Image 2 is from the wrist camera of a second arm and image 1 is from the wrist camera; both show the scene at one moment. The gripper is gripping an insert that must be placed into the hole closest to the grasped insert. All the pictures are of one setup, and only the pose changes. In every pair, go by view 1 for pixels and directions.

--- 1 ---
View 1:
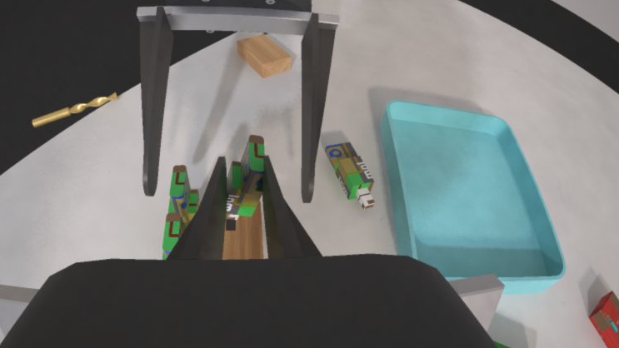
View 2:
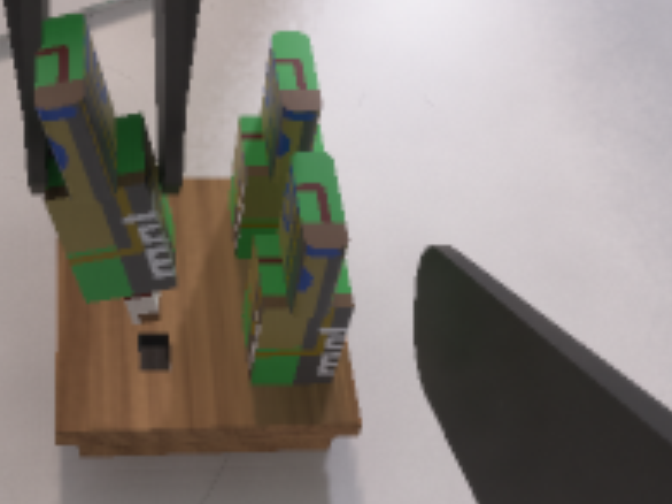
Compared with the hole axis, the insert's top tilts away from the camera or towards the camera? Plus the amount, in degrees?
towards, 5°
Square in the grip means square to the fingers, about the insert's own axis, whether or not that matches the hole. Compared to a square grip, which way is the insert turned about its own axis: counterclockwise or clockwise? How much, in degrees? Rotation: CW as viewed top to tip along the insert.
0°
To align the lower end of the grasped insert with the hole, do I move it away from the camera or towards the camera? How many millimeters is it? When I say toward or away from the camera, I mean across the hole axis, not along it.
away, 1.0 mm
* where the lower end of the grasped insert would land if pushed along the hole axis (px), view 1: (233, 225)
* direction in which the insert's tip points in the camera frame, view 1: [-0.25, 0.57, 0.78]

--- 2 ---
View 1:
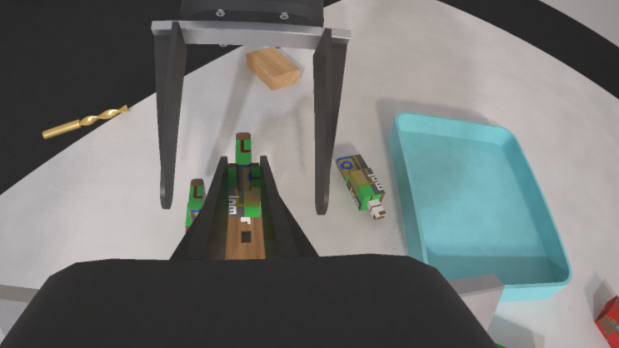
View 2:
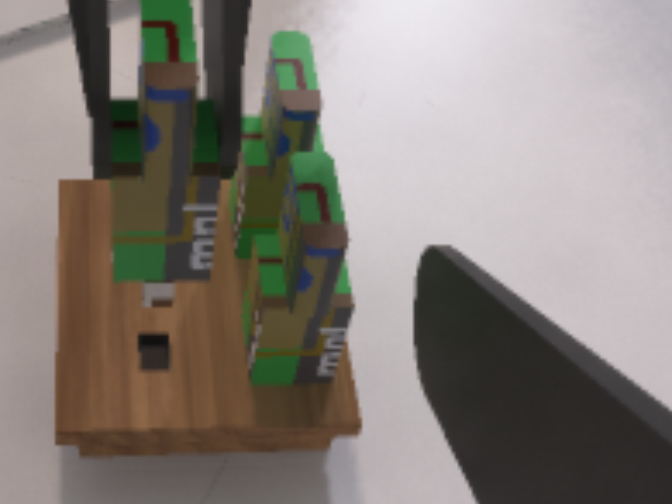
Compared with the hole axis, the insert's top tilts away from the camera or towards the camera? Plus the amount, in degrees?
0°
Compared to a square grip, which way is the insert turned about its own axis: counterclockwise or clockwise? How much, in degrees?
0°
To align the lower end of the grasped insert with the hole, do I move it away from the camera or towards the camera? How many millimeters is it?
0.0 mm
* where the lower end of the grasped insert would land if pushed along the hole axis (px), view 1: (246, 236)
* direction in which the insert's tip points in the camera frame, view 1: [-0.01, 0.66, 0.75]

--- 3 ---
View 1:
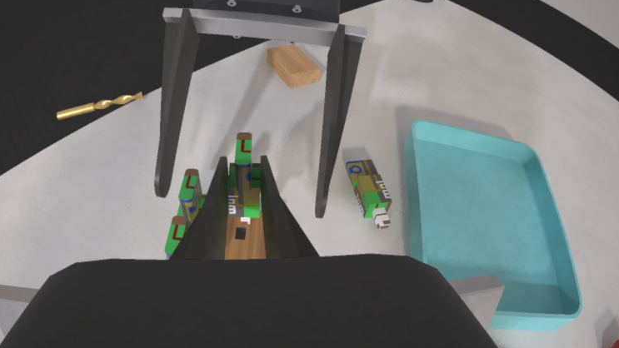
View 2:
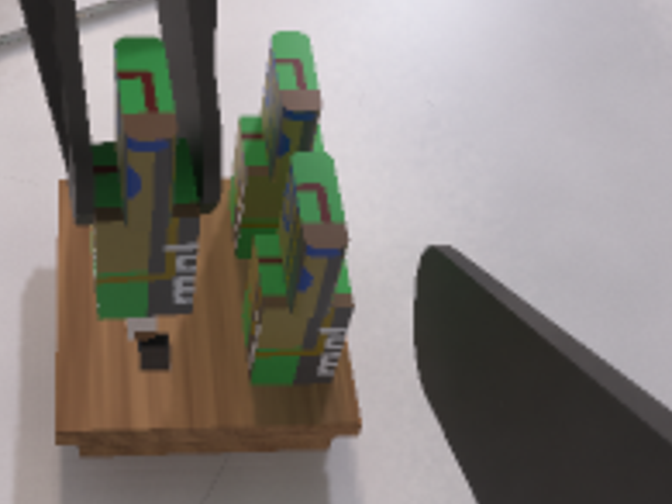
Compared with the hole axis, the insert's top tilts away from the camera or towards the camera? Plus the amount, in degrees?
0°
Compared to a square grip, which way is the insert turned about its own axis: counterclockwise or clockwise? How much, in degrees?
clockwise, 3°
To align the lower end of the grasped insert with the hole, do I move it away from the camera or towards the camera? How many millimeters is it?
towards, 1.5 mm
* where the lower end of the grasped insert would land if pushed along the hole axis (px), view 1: (246, 230)
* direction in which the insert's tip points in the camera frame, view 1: [-0.01, 0.66, 0.75]

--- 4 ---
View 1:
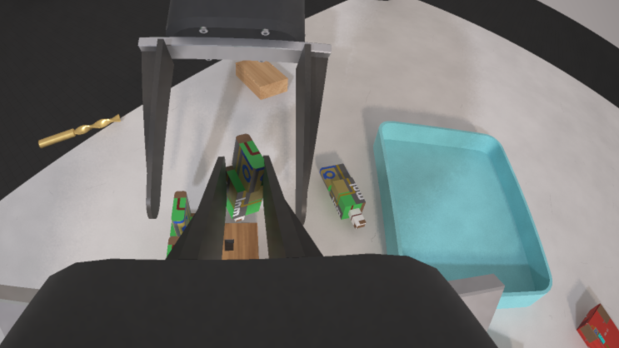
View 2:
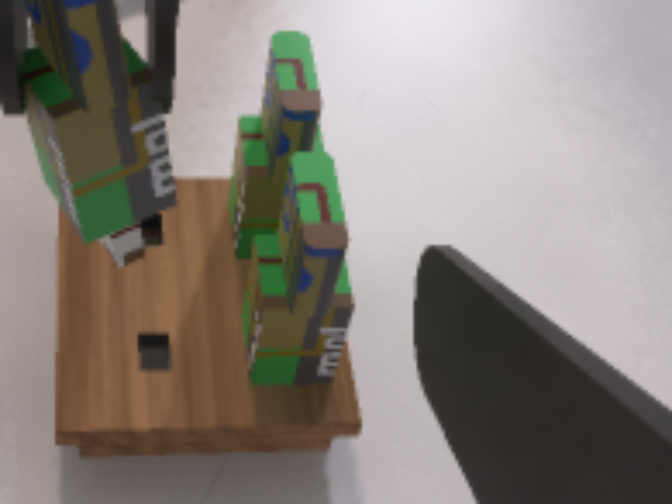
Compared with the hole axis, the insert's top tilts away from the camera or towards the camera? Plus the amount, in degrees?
towards, 4°
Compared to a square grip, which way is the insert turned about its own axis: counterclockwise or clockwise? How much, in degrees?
counterclockwise, 24°
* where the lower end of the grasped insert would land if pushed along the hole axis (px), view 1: (238, 244)
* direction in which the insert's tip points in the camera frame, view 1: [-0.15, 0.61, 0.78]
